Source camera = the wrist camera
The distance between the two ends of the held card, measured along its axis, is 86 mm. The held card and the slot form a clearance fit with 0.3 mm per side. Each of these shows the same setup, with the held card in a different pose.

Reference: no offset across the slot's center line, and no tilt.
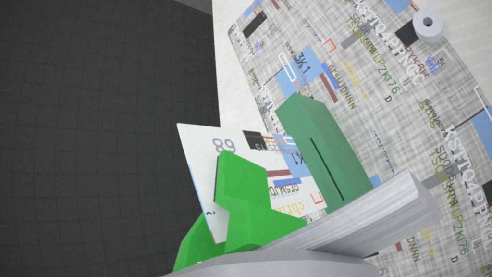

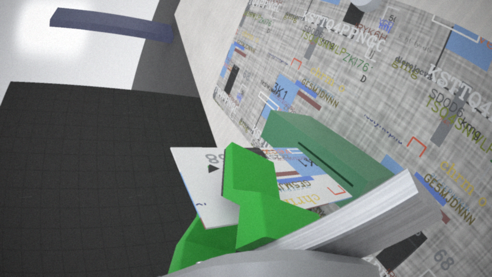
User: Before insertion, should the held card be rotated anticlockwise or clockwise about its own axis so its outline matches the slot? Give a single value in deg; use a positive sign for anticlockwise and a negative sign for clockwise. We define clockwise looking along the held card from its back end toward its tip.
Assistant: 0

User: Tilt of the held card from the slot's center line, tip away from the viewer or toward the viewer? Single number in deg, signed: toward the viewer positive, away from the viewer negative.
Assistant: 5

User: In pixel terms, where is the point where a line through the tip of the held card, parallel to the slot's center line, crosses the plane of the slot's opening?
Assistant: (332, 169)

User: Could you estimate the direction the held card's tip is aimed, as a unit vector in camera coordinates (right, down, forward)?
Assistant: [0.85, 0.01, 0.52]

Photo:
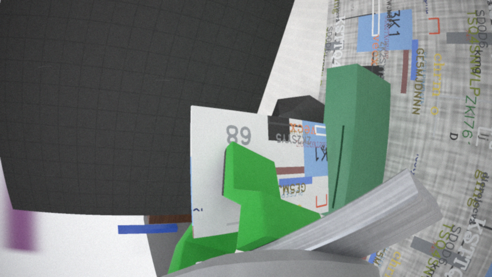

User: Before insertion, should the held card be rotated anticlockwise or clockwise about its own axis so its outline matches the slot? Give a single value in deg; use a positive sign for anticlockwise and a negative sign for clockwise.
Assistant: -11

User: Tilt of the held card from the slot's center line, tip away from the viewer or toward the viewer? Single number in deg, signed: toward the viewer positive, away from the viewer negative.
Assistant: -1

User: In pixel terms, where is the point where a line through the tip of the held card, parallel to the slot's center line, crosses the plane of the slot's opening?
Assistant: (338, 167)

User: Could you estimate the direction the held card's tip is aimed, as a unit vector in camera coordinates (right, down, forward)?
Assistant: [0.84, 0.05, 0.55]

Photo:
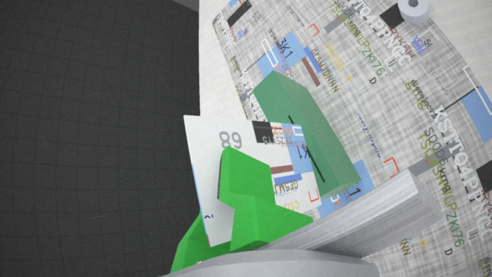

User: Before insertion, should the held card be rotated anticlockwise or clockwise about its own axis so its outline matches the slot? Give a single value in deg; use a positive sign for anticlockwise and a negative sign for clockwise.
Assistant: 15

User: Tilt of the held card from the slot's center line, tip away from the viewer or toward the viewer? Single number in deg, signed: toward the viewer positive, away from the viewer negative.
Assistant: 3

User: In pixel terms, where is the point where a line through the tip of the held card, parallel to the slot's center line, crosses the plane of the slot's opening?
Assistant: (314, 164)

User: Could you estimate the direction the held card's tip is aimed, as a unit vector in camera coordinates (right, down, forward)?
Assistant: [0.72, 0.00, 0.69]

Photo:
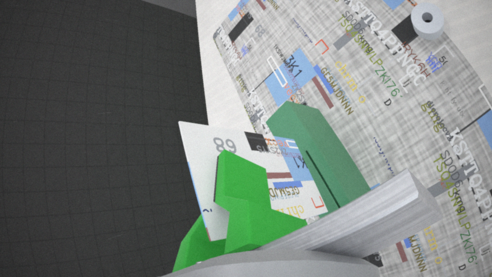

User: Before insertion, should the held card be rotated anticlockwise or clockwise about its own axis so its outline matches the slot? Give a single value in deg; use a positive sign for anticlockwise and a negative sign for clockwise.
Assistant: 2

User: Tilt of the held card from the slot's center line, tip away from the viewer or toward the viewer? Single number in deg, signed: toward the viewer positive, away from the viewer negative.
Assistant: 2

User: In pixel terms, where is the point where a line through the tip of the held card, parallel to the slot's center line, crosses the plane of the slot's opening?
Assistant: (319, 172)

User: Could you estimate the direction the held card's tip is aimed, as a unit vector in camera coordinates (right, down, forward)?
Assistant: [0.74, 0.09, 0.67]

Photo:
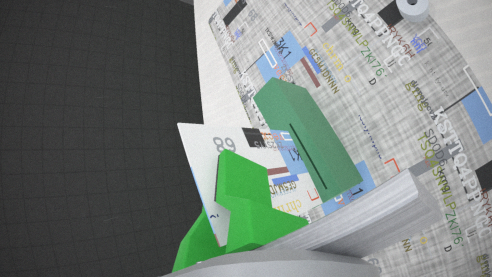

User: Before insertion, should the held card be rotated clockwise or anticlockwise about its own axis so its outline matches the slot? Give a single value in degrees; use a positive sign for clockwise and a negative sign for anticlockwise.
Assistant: -3

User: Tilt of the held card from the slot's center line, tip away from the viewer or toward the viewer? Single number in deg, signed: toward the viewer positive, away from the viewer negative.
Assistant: -1

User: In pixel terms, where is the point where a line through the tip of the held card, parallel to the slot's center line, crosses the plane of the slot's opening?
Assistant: (312, 164)

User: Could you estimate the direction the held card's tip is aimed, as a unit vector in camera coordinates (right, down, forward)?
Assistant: [0.68, 0.01, 0.73]

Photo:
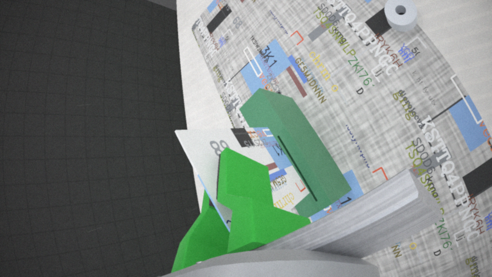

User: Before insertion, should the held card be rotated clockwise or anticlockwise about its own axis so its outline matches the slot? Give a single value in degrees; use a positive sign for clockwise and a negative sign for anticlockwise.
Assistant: -2

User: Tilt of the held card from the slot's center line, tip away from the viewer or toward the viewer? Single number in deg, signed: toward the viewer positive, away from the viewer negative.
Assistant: -7

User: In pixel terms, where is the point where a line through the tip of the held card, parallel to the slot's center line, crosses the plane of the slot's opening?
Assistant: (292, 159)

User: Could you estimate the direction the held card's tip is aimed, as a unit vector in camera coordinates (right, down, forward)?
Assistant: [0.52, -0.06, 0.85]

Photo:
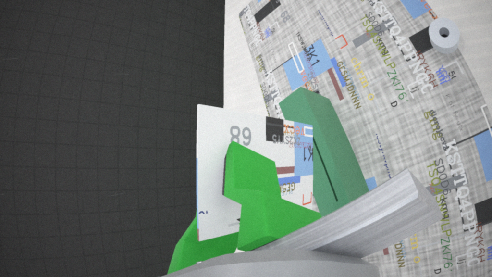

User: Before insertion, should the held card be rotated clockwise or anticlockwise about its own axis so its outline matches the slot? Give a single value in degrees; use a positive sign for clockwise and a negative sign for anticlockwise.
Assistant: -24

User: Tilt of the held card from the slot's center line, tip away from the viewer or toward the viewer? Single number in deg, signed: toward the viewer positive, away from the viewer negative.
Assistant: 0

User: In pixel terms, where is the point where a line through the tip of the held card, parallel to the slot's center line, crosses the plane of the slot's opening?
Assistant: (330, 165)

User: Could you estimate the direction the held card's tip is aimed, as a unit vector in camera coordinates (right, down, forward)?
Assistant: [0.72, 0.05, 0.69]
